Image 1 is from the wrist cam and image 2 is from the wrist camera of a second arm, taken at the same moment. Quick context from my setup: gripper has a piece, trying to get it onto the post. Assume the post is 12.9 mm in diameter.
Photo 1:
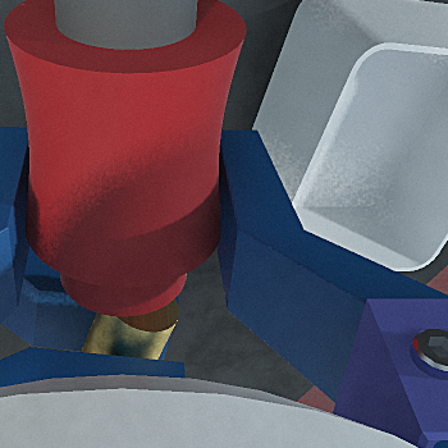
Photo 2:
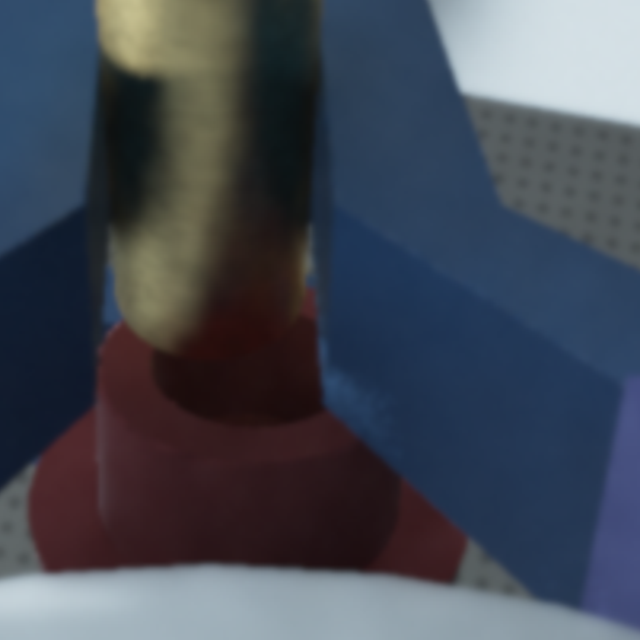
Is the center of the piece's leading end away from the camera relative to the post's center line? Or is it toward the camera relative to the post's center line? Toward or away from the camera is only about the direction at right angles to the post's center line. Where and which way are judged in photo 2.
toward

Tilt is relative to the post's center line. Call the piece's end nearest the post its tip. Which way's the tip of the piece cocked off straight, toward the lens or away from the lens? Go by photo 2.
Away

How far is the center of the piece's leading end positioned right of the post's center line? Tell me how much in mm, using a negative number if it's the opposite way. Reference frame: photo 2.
2.9
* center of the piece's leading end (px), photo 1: (123, 271)
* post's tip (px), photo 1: (142, 301)
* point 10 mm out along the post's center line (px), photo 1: (162, 258)
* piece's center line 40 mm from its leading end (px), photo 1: (125, 44)
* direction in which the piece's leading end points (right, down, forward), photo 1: [-0.03, 0.82, 0.57]
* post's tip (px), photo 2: (210, 283)
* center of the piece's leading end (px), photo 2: (251, 363)
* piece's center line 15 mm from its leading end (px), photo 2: (248, 536)
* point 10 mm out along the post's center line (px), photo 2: (210, 373)
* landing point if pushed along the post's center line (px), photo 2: (252, 334)
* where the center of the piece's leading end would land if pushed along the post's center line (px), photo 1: (117, 284)

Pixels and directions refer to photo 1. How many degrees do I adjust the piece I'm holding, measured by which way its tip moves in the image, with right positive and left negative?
-16°

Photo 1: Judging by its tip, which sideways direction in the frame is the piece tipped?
Right
